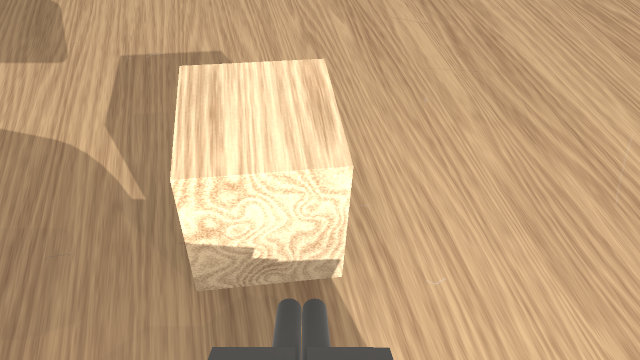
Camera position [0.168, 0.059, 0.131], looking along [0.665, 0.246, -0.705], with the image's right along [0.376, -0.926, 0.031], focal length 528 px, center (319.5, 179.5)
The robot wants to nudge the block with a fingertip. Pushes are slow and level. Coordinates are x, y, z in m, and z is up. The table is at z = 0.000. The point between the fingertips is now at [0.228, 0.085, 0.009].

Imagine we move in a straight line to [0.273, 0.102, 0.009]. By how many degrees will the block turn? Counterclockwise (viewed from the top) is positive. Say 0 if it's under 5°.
33

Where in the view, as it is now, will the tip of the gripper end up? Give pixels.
[307, 200]

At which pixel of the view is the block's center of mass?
[261, 172]
